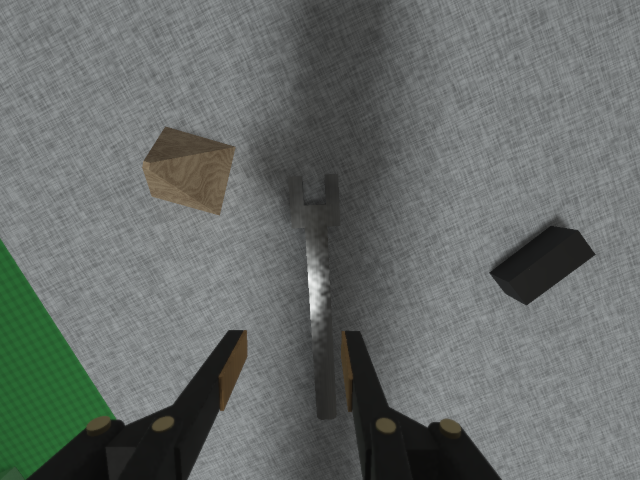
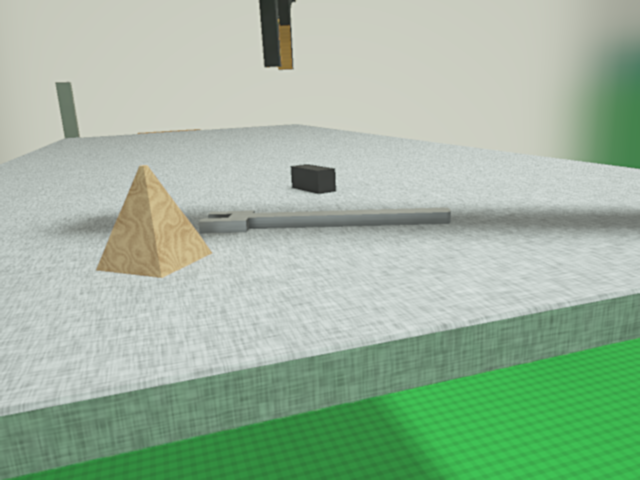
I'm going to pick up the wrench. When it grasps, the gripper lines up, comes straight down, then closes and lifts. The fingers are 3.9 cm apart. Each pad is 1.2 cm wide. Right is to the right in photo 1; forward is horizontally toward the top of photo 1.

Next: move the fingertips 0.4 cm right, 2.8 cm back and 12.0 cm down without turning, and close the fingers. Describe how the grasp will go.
It's held firmly, and lifts cleanly.

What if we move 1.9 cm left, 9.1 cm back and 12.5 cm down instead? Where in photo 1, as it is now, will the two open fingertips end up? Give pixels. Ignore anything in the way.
[263, 370] and [308, 371]

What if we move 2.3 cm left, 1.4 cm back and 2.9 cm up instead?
[159, 425] and [277, 426]

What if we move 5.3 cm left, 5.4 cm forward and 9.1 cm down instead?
[196, 202] and [254, 203]

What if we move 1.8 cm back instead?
[249, 381] and [340, 382]

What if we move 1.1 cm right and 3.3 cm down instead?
[282, 311] and [357, 312]

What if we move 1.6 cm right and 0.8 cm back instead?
[285, 361] and [378, 361]

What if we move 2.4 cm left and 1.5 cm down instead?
[204, 327] and [287, 327]

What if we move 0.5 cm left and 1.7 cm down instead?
[244, 325] and [327, 325]
